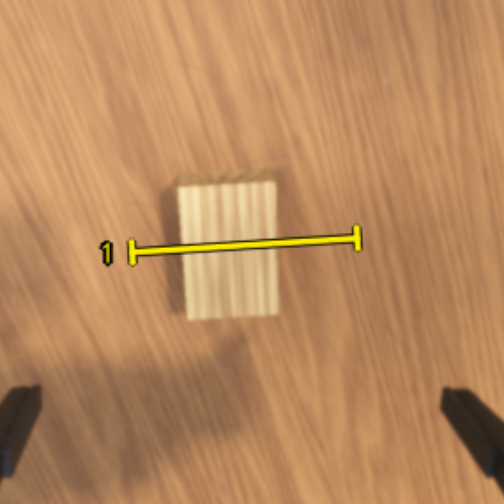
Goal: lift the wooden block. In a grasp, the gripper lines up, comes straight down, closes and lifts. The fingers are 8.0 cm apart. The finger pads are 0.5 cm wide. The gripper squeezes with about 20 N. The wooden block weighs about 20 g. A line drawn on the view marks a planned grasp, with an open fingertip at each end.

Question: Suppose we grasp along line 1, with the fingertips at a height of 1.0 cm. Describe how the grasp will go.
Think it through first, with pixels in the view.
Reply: Open fingertips: (132, 252) and (357, 238)
Way in: clear.
The fingers overlap it by 1.4 cm from their tips.
Width at the pads: 3.0 cm
Once gripped, the pads press on it head-on.
Weight: about 20 g
Center of mass: (228, 242), 0.2 cm horizontally from the middle of where it's gripped
The pads can hold that.
Answer: It's held firmly, and lifts cleanly.
